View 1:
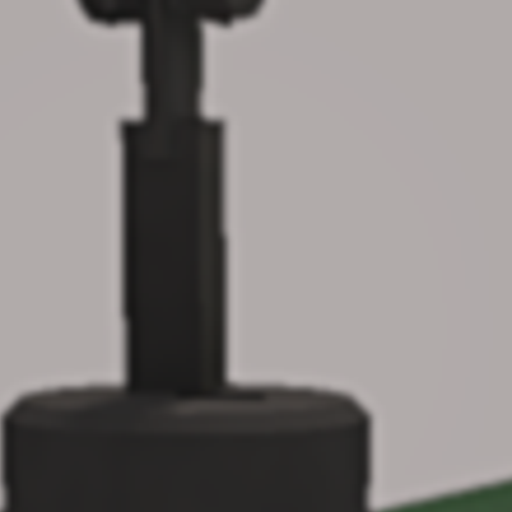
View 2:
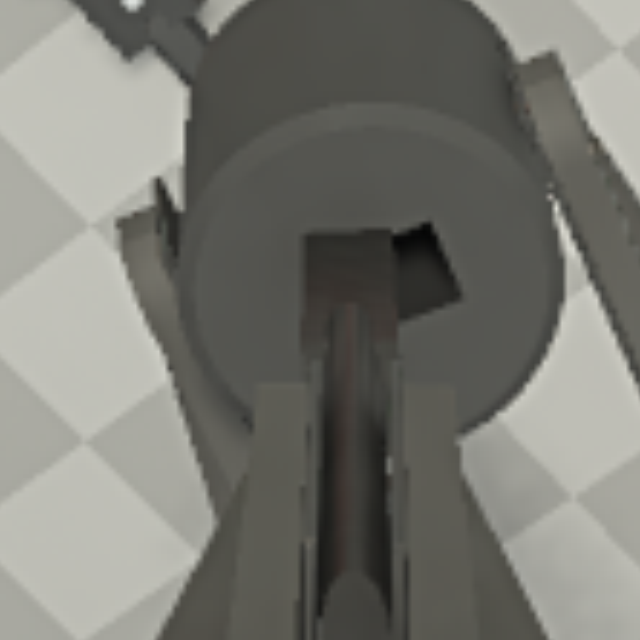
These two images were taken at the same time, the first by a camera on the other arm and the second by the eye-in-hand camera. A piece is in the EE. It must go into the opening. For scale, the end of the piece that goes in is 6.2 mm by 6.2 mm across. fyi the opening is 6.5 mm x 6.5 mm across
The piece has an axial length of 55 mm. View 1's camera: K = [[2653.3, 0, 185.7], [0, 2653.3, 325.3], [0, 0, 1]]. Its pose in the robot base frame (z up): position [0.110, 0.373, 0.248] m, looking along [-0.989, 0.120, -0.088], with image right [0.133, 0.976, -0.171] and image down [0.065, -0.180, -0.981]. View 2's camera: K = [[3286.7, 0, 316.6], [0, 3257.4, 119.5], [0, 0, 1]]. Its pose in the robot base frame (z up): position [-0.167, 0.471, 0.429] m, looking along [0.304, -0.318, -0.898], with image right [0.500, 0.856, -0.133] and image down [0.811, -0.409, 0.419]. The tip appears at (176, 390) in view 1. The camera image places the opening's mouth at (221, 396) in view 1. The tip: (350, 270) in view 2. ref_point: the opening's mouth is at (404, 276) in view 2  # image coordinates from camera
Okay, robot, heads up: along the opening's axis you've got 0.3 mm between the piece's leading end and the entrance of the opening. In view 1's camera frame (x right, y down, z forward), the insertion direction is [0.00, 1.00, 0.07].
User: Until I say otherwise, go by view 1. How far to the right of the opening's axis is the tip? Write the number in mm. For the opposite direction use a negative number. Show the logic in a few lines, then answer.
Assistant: Tip at (176, 390), opening at (221, 396)
Gap along the axis ≈ 0.3 mm
Pushed straight in, it lands at (176, 393)
Its miss has a component of 44.6 px to the left
Scale that way ≈ 13.36 px/mm
Offset = 44.6 / 13.36 = 3.3 mm
So: -3.3
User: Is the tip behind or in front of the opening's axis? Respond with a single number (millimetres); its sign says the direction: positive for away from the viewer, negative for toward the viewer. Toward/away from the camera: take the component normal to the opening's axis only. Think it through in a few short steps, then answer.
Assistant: View 1: tip at (176, 390), opening at (221, 396)
View 2: tip at (350, 270), opening at (404, 276)
Let g be the gap along the axis, d the offset away from view 1's camera, and s the offset to the right in view 1
s ≈ -3.3 mm
In view 1 it looks 0.4 mm out along the axis: 1.0 g + 0.09 d = 0.4
In view 2 it looks -0.8 mm out along the axis: 0.39 g - 0.89 d - 0.25 s = -0.8
Solving: g = 0.2 mm, d = 1.9 mm
So: 1.9
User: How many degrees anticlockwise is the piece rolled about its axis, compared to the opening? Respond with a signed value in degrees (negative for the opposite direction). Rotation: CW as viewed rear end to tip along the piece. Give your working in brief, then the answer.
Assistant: Across its tip, its midline runs from (137, 390) to (215, 391)
Matched to the opening, that would run from (135, 391) to (217, 390)
So it's rolled about 19° clockwise
So: -19
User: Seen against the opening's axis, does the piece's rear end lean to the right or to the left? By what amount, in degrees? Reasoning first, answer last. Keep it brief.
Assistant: Tip at (176, 390)
20 mm back along its center line: (173, 124)
If it were straight, that would be at (176, 123)
The difference has a component of 3.3 px to the left
At about 13.37 px/mm, that's 3.3 / 13.37 = 0.2 mm
Its rear end leans asin(0.2 / 20) = 1° that way, so its tip points to the right
So: Left, 1°
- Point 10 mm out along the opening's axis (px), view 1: (221, 262)
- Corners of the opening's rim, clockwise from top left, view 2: (344, 253), (430, 220), (464, 299), (379, 331)
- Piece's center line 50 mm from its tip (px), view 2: (355, 601)
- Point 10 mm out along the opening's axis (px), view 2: (410, 333)
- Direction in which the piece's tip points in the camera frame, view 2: [0.00, -0.33, 0.94]
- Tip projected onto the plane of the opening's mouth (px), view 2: (350, 268)
